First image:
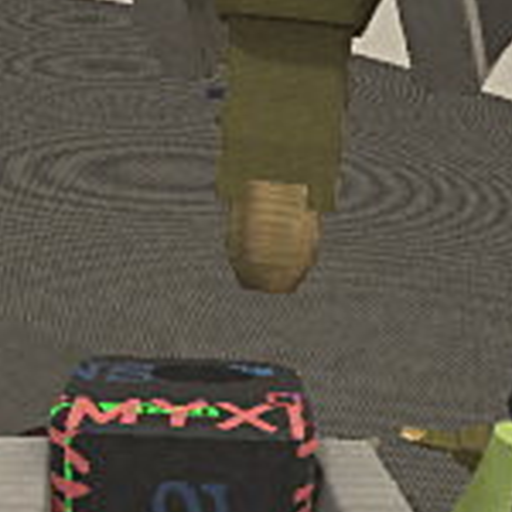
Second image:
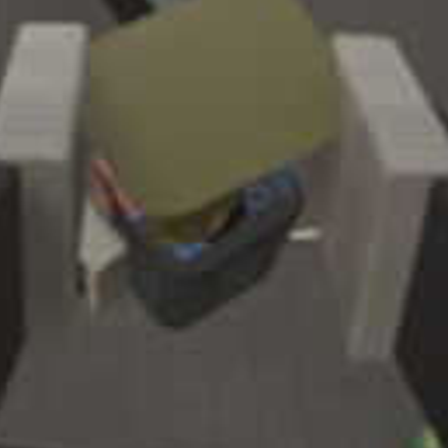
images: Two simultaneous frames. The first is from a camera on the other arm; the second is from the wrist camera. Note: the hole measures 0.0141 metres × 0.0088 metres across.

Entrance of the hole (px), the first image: [201, 373]
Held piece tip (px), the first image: [266, 290]
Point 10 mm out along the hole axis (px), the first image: [203, 300]
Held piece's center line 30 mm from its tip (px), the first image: [288, 67]
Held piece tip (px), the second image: [191, 231]
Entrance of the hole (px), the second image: [213, 215]
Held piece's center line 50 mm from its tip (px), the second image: [210, 95]
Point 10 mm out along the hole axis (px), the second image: [219, 192]
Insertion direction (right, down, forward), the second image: [0.02, 0.46, 0.89]
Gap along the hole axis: 10.9 mm
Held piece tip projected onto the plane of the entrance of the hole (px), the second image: [187, 255]
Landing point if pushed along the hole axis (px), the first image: [262, 369]

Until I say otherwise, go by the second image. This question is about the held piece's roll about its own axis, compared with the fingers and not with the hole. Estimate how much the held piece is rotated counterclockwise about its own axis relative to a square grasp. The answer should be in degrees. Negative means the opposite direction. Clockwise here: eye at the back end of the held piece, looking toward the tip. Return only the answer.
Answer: +30

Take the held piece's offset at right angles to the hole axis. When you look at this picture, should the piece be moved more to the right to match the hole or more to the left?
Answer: right

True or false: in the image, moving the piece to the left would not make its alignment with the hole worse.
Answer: False

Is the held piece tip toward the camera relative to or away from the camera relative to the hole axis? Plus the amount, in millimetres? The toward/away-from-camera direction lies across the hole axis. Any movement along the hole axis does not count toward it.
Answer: Toward, 8.6 mm

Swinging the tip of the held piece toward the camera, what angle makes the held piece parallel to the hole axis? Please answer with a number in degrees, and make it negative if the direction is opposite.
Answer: +3

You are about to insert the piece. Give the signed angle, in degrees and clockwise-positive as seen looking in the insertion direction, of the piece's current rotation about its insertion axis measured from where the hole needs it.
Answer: +6°

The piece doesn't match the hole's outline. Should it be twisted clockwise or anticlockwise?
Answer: anticlockwise

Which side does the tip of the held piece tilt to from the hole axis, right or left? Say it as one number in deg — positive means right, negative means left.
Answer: +1

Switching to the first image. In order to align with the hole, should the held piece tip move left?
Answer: Yes

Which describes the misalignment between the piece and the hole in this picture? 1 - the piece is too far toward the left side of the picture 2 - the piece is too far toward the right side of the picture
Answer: 2
